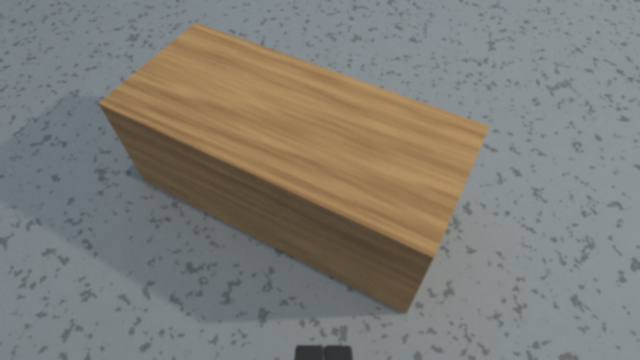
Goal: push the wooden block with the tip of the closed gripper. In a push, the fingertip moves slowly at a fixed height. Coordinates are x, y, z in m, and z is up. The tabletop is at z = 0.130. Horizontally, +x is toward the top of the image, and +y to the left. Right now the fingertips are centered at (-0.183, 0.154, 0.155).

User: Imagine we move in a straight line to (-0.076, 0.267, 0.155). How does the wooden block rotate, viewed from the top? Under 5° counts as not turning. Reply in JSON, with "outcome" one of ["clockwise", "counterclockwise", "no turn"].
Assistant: {"outcome": "no turn"}

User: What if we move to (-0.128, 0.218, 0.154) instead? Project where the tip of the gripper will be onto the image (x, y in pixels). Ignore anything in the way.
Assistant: (170, 219)

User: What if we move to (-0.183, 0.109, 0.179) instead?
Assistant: (479, 335)
